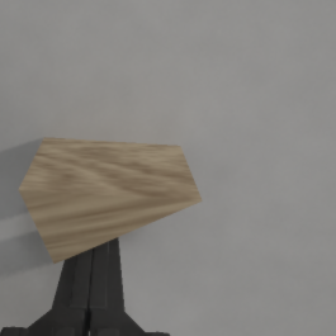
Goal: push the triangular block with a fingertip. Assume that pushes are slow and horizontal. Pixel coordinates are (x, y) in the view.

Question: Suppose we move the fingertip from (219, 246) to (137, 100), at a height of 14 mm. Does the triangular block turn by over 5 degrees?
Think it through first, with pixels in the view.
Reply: In the view, it goes mostly up.
The center of mass is at (93, 187). Projected to the push's height, it's at (94, 181).
The push's line passes right of the center of mass.
Pushing up, right of the center of mass, turns it counterclockwise.
Answer: Yes
